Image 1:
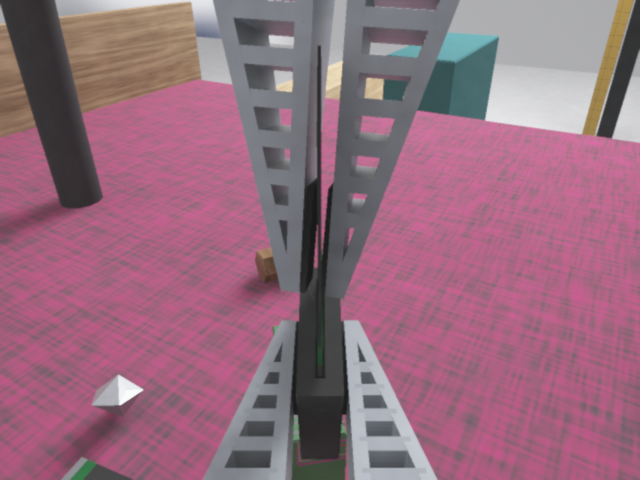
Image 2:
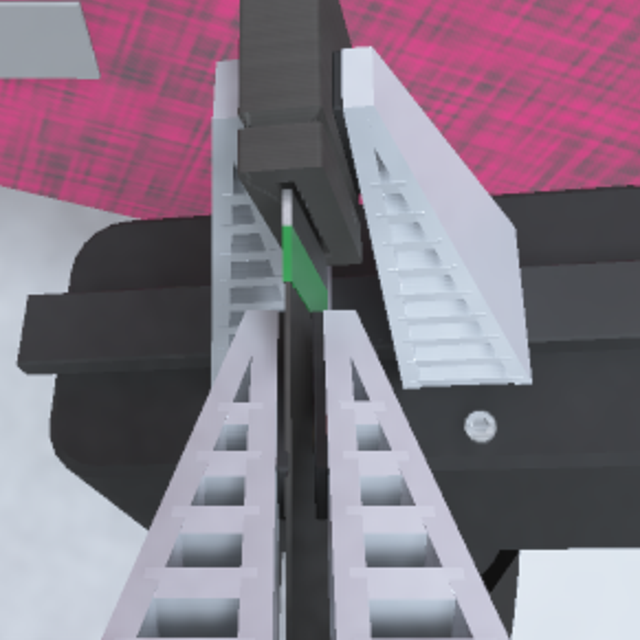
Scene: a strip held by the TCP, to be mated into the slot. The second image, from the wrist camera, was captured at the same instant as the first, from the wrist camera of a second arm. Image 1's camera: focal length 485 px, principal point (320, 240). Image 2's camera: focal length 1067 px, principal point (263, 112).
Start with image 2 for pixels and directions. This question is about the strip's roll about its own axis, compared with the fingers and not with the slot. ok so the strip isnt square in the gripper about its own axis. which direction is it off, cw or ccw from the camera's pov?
ccw
